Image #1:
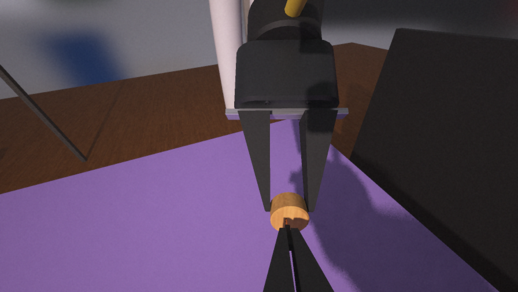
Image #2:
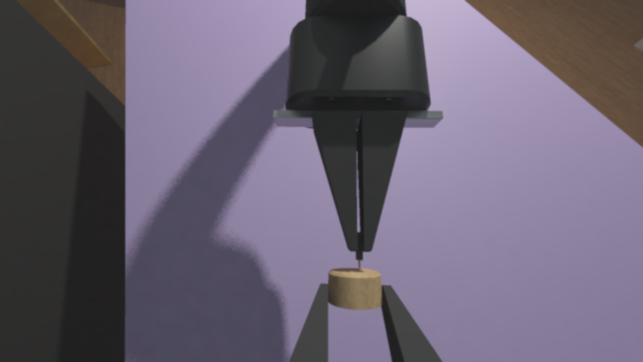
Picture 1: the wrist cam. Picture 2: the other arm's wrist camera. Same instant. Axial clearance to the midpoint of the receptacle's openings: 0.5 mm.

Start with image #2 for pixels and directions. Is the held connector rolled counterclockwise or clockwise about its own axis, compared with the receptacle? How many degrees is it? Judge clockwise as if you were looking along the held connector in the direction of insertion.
Can't tell exactly from this view: somewhere between 61° clockwise and 8° counterclockwise. I'd look again from closer, or from another side.

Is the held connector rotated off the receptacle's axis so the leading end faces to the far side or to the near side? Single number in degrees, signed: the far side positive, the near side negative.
0

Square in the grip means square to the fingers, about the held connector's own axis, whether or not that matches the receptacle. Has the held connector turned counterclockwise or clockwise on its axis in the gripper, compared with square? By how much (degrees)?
Hard to tell from this view: somewhere between 49° clockwise and 20° counterclockwise. A closer look or another angle would help.

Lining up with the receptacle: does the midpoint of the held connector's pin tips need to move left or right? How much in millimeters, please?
0.0 mm
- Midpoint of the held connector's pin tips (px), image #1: (286, 220)
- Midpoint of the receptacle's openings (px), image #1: (286, 220)
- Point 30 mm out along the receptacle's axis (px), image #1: (291, 261)
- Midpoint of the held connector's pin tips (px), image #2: (359, 270)
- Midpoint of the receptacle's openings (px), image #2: (359, 271)
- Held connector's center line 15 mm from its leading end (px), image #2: (359, 243)
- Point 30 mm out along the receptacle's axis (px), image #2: (358, 218)
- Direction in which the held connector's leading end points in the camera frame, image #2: [-0.02, 0.97, -0.25]
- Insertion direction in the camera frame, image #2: [-0.02, 0.97, -0.25]
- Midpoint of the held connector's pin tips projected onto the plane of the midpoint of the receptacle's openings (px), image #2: (359, 271)
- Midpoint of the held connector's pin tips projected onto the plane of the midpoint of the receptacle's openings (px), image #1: (286, 220)

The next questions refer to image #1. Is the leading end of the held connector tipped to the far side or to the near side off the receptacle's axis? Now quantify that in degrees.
0°
